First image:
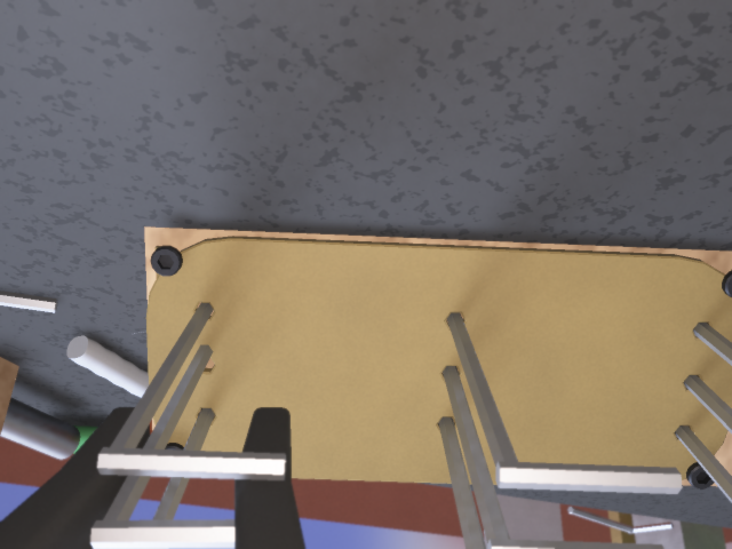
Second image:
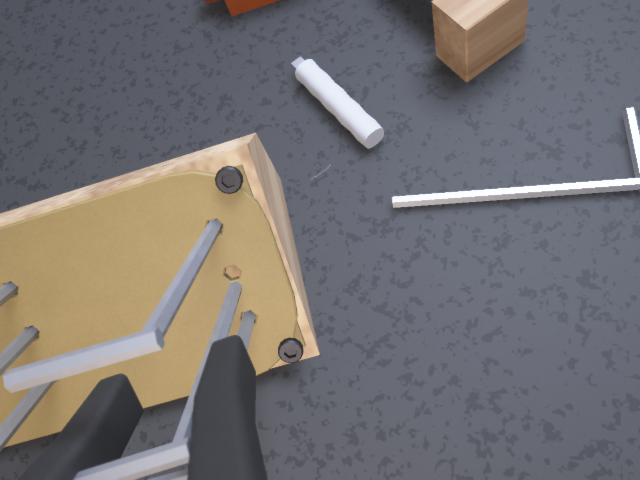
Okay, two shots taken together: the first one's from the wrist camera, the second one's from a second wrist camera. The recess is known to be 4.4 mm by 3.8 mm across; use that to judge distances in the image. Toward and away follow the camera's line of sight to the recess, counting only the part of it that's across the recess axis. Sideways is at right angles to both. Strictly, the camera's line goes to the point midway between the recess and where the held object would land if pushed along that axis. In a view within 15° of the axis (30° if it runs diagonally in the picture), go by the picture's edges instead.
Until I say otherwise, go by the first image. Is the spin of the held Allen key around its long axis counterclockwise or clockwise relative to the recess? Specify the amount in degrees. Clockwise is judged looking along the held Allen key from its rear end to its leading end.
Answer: counterclockwise, 3°

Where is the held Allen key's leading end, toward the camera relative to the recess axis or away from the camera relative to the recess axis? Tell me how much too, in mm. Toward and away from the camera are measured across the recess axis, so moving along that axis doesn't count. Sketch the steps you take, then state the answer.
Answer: The first image: leading end at (205, 351), recess at (205, 365)
The second image: leading end at (235, 287), recess at (231, 273)
Let g be the gap along the axis, d the offset away from the first image's camera, and s the offset to the right in the first image
s ≈ -1.4 mm
In the first image it looks -2.8 mm out along the axis: 0.44 g + 0.9 d + 0.01 s = -2.8
In the second image it looks 3.0 mm out along the axis: 0.37 g - 0.9 d + 0.23 s = 3.0
Solving: g = 0.7 mm, d = -3.4 mm
Answer: toward, 3.4 mm

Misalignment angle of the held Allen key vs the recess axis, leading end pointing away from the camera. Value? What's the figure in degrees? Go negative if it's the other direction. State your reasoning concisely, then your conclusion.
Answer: Leading end at (205, 351)
50 mm back along its center line: (147, 461)
If it were straight, that would be at (146, 464)
The difference has a component of 3.2 px toward the camera
At about 5.23 px/mm, that's 3.2 / 5.23 = 0.6 mm
Its rear end leans asin(0.6 / 50) = 1° that way, so its leading end points away from the camera
Answer: 1
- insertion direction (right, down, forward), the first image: [-0.01, -0.28, 0.96]
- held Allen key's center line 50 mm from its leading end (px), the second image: (202, 386)
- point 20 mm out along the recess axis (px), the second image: (220, 303)
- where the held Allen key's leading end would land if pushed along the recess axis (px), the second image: (236, 286)
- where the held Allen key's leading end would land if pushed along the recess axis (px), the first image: (205, 350)
